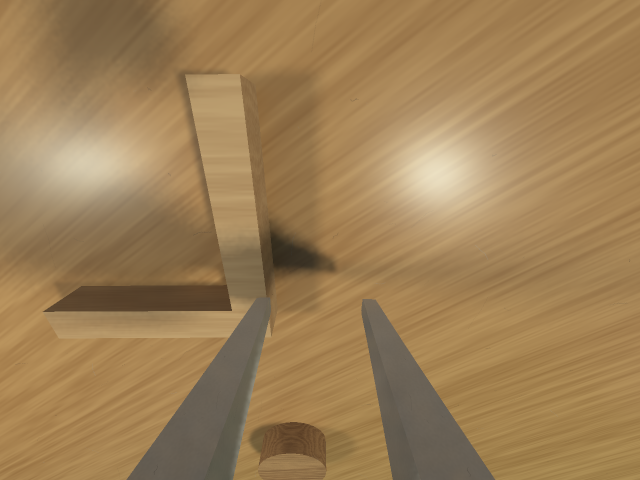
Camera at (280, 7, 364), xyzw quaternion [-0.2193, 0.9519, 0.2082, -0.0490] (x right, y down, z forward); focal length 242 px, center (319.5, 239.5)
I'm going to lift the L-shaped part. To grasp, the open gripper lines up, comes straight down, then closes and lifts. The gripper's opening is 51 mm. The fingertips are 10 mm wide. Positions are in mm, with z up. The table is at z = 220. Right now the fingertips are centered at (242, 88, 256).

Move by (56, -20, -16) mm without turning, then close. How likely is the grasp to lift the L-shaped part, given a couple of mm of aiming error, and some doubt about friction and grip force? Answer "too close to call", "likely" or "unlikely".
likely

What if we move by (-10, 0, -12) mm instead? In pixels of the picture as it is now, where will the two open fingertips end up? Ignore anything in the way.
(290, 297) and (373, 298)

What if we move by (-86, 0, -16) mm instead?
(393, 332) and (467, 333)
